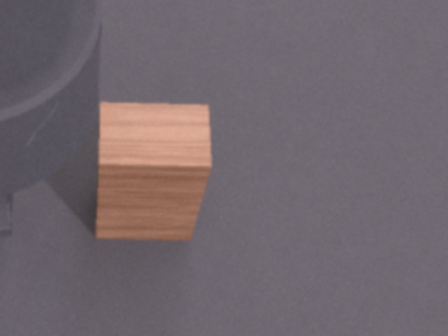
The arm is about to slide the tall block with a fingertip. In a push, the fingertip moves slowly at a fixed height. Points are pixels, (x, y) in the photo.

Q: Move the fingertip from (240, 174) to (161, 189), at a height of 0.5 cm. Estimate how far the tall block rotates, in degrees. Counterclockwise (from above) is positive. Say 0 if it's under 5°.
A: 8
